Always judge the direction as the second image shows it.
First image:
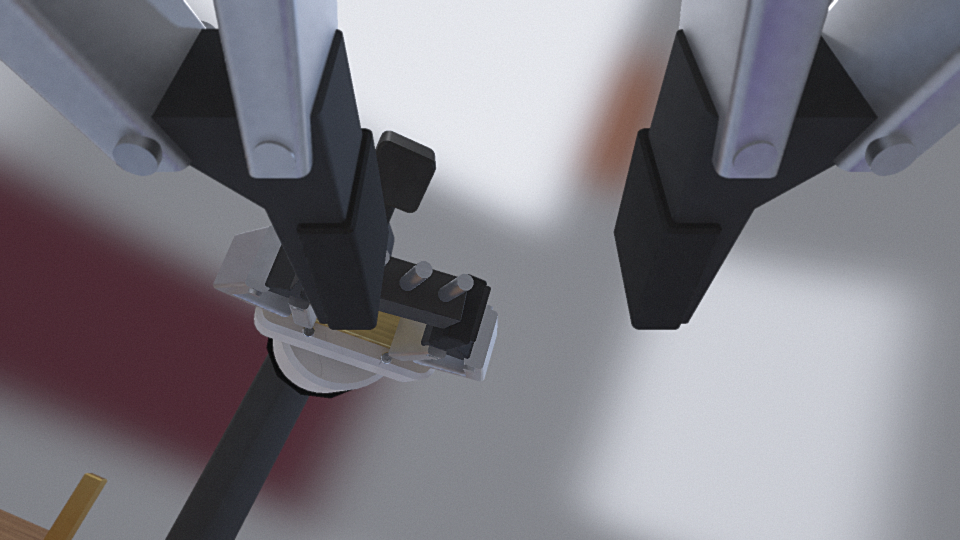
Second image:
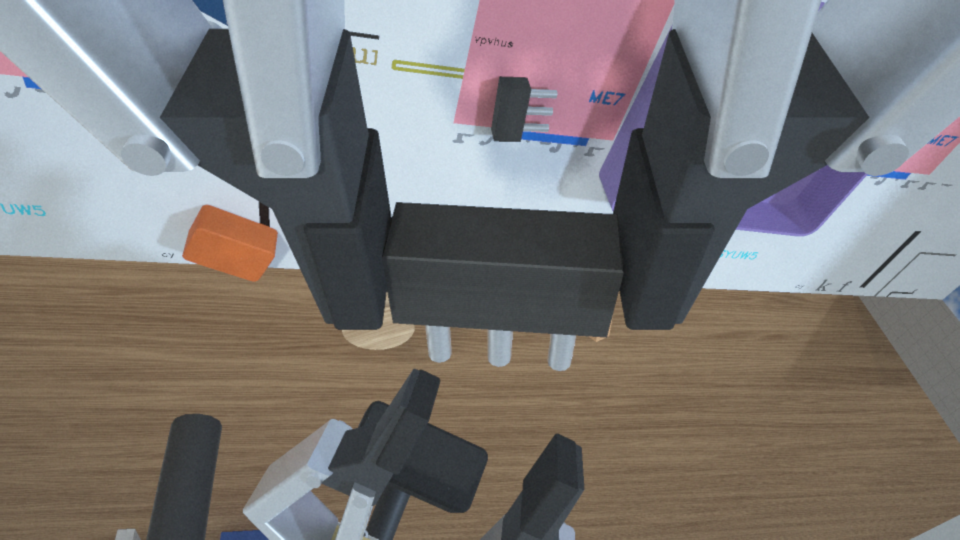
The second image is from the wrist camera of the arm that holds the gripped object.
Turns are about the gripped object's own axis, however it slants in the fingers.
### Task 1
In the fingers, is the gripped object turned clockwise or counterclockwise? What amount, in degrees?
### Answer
Clockwise, 5 deg
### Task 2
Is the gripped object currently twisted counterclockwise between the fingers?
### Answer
No
